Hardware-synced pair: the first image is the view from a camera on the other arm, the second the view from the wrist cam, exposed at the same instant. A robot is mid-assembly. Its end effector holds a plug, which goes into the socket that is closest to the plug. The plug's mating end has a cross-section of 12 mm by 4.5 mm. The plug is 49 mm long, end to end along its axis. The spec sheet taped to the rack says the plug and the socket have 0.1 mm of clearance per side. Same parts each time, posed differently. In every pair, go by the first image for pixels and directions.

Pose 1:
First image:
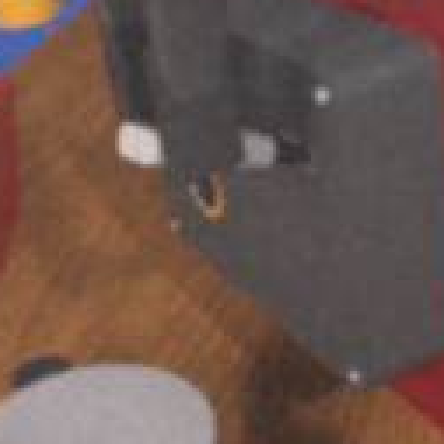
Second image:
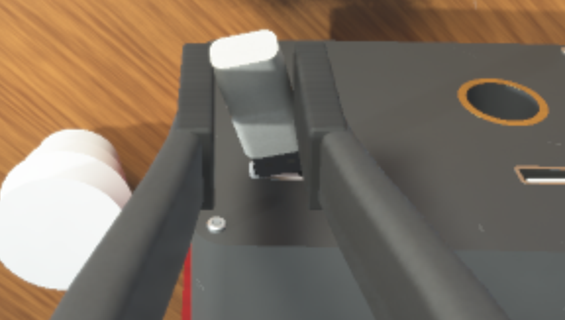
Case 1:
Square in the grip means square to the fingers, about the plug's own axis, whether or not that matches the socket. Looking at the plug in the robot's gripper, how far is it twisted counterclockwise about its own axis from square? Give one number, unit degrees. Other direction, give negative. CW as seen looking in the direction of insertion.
5

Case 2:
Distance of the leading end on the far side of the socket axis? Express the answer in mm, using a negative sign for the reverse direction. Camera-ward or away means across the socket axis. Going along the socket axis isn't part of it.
0

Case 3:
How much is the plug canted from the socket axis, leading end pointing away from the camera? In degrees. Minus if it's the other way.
24

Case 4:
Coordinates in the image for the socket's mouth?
(299, 152)

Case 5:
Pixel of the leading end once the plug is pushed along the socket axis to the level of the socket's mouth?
(297, 147)

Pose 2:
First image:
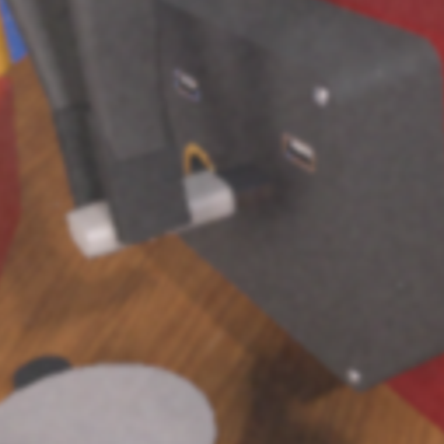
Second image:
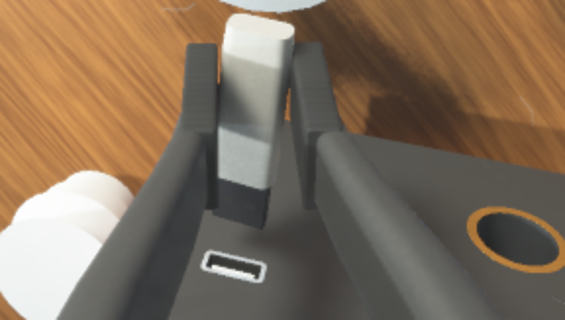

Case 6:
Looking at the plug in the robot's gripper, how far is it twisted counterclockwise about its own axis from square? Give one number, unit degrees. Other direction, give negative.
-18

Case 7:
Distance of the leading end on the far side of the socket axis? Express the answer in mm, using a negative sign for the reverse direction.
1

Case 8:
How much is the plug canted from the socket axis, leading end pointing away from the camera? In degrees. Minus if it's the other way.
1

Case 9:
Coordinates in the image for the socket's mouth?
(299, 152)

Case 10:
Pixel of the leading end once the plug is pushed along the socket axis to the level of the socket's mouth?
(301, 164)

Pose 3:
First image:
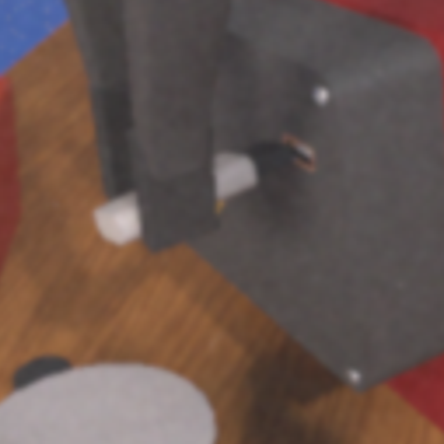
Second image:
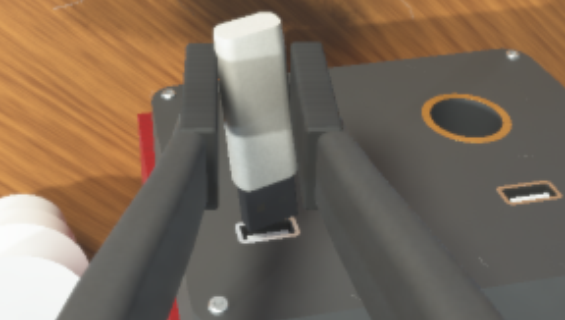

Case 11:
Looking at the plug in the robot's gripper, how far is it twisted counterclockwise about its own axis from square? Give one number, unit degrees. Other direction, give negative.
22

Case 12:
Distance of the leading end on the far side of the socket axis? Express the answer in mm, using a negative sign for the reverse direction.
-1

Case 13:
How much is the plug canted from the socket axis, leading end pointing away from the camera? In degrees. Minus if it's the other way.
4

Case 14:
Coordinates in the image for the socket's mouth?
(299, 152)

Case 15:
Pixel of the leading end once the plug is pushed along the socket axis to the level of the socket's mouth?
(298, 143)
